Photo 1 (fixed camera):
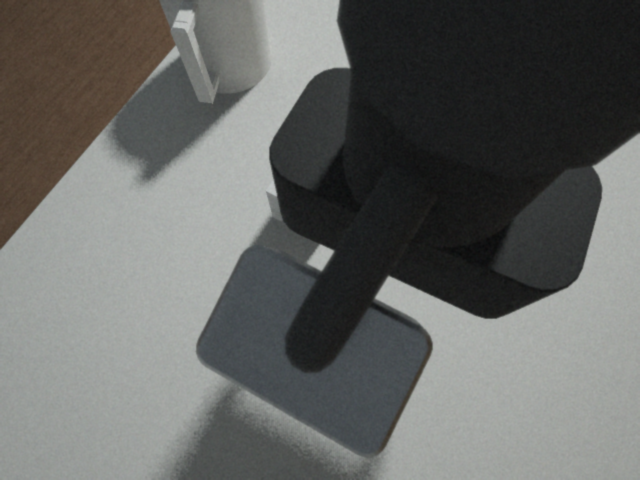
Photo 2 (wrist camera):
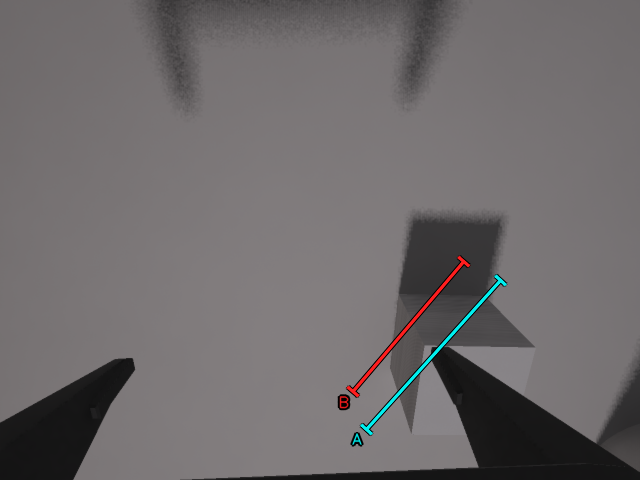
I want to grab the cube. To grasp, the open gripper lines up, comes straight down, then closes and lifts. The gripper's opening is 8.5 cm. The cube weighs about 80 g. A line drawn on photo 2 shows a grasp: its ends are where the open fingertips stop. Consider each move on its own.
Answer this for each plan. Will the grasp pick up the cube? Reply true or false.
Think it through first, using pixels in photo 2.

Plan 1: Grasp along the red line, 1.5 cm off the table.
Open fingertips: (353, 391) and (463, 261)
Way in: clear.
The fingers overlap it by 2.9 cm from their tips.
They meet a corner or a slope.
That's too steep for friction to hold.
Answer: false

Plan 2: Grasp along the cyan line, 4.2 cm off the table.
Open fingertips: (366, 429) and (500, 280)
Way in: clear.
The fingers overlap it by 0.2 cm from their tips.
They meet a corner or a slope.
That's too steep for friction to hold.
Answer: false
